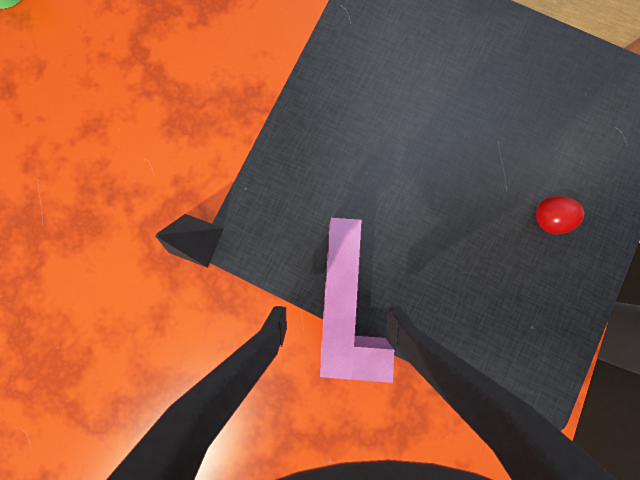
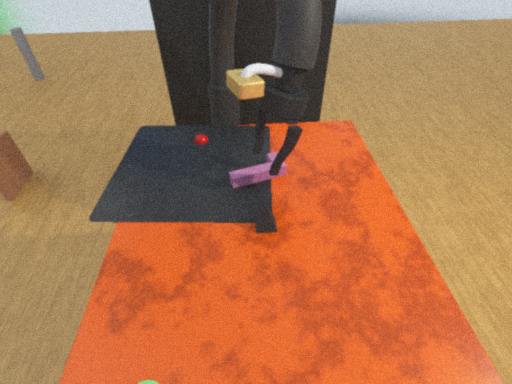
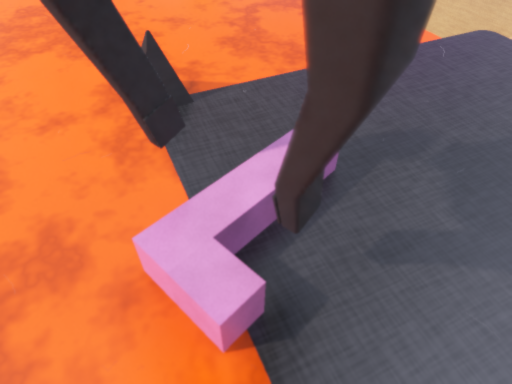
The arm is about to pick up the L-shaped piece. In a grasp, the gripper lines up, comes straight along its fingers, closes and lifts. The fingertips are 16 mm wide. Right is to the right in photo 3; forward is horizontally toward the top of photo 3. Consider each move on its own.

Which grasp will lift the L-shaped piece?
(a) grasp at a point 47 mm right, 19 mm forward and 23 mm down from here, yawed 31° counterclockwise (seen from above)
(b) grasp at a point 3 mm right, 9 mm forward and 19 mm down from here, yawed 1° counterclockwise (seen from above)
(b)

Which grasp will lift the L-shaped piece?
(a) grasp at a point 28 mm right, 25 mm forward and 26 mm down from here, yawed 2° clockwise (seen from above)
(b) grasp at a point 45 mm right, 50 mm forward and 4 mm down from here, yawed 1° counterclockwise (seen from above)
(a)

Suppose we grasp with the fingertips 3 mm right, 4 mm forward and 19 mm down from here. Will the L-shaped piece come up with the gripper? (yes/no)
yes

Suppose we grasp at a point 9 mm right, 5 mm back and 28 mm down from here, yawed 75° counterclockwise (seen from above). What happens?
A finger hits the L-shaped piece on the way in.

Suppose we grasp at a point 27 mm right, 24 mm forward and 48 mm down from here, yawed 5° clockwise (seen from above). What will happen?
A finger hits the table on the way in.

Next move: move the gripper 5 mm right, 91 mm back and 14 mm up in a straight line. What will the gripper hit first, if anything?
Nothing

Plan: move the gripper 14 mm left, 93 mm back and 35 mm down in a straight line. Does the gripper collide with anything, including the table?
Yes.

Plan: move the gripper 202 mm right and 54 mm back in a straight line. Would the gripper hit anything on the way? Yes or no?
No

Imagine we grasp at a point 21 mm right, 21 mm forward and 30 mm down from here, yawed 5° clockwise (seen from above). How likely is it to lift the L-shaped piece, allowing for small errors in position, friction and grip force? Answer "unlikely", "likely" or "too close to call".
likely
